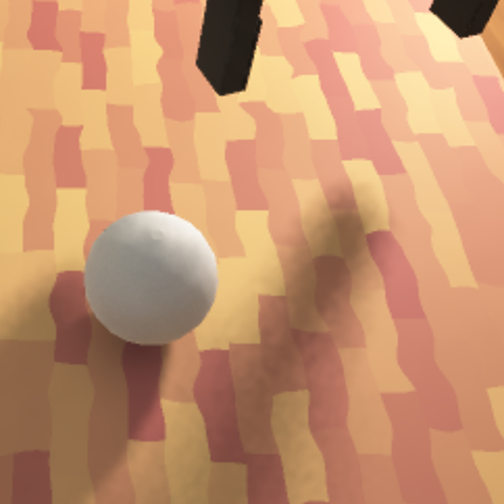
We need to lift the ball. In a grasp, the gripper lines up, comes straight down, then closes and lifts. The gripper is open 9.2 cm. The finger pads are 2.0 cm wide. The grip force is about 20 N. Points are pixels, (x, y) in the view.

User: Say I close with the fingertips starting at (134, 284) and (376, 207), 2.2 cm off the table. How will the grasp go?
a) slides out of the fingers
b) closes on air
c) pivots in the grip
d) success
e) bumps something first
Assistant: e
